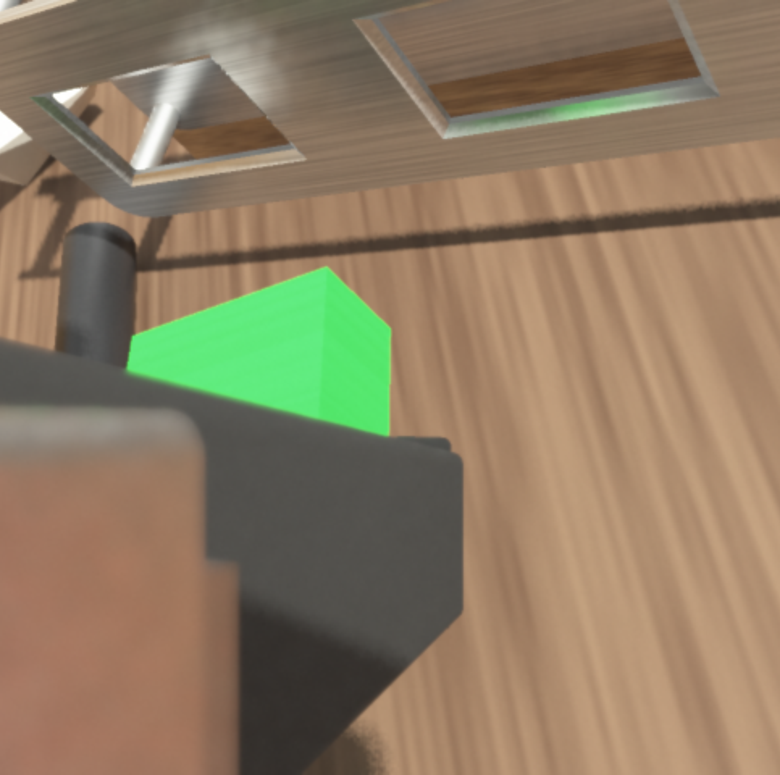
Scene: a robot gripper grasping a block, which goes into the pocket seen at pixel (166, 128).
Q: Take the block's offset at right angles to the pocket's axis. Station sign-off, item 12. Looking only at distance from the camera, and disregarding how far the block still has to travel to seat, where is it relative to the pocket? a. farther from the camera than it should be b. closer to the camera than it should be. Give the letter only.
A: b
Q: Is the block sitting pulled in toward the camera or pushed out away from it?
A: Pulled in toward the camera, 24.2 mm.
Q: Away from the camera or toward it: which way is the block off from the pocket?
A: toward
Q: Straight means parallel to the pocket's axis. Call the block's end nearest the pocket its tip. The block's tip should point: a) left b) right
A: b
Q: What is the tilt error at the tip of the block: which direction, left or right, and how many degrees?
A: Left, 11°
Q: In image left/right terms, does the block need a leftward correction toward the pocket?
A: Yes
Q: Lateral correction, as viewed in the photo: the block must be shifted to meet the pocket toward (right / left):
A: Left
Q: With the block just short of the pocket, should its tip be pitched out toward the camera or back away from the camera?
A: Out toward the camera
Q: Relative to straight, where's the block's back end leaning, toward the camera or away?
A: It's leaning toward the camera.
